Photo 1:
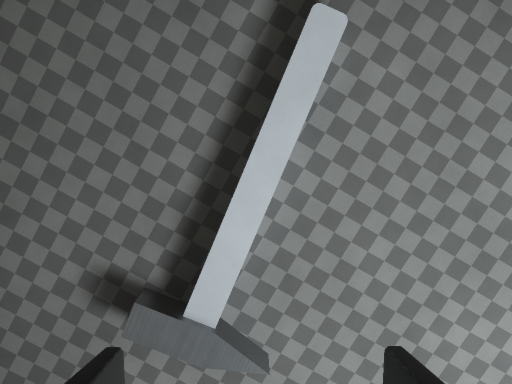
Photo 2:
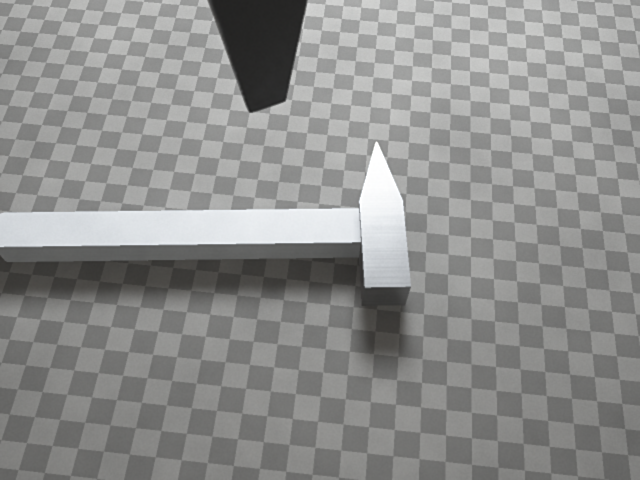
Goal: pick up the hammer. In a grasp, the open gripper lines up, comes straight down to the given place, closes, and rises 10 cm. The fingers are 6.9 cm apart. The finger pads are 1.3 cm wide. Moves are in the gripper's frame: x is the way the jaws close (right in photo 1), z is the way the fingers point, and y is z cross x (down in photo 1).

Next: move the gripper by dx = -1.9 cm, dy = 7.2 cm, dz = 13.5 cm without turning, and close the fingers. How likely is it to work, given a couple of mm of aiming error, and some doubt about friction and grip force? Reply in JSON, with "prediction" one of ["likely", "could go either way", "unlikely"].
{"prediction": "could go either way"}
